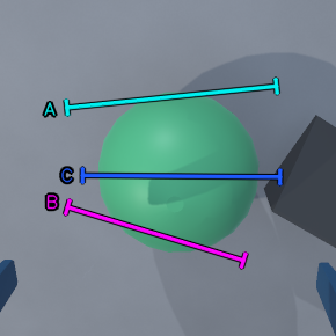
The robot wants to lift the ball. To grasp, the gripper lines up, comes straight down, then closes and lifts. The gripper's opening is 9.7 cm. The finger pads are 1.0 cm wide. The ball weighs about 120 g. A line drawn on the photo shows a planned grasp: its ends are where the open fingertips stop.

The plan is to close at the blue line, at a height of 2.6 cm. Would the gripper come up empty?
No
